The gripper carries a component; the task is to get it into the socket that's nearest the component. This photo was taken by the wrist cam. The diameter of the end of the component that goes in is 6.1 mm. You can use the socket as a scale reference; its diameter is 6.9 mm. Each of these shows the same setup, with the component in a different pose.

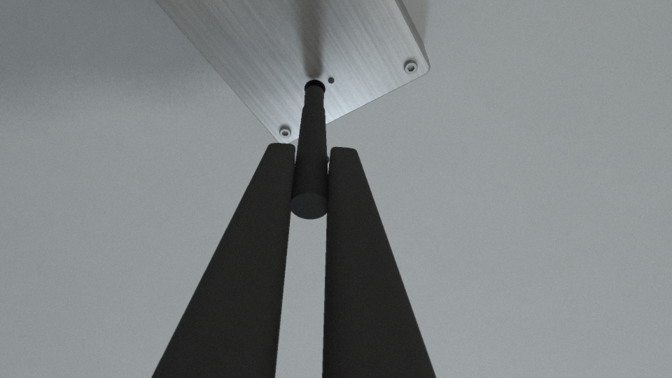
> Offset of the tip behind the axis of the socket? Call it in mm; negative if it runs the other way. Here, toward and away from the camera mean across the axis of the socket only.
-1.4

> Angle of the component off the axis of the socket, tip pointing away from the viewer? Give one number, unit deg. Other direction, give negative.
-3

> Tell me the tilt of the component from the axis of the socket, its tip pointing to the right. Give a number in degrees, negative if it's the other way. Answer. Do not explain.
-1
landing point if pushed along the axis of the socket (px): (315, 85)

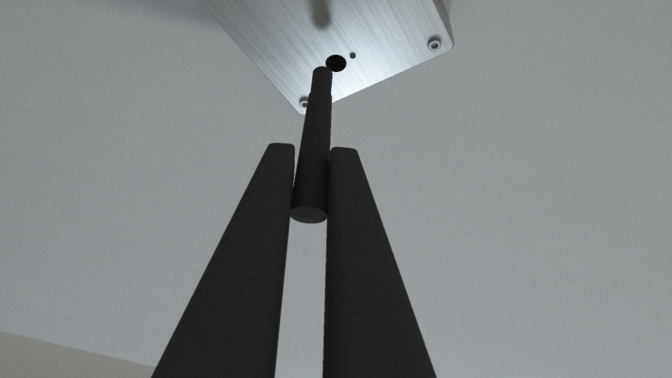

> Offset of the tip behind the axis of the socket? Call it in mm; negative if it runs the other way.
-4.2

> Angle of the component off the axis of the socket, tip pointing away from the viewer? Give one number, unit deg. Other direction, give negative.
-8

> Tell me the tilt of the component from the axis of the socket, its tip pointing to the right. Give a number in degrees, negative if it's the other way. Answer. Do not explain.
1
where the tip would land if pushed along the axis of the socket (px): (324, 51)

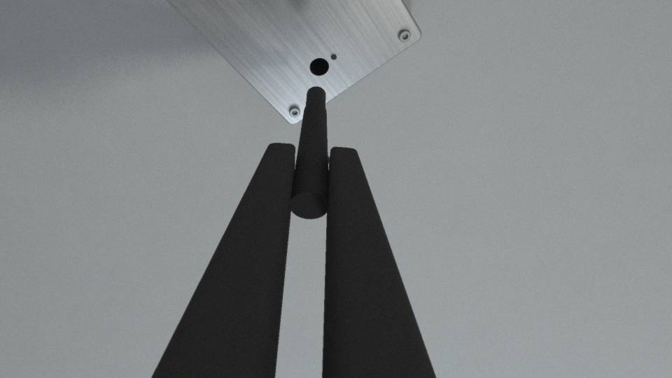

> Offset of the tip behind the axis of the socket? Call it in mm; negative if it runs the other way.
-2.6

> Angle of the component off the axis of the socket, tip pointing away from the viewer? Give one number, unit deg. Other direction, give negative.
-1

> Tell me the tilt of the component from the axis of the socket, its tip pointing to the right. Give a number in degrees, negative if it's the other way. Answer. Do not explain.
8
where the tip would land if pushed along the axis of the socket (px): (309, 62)
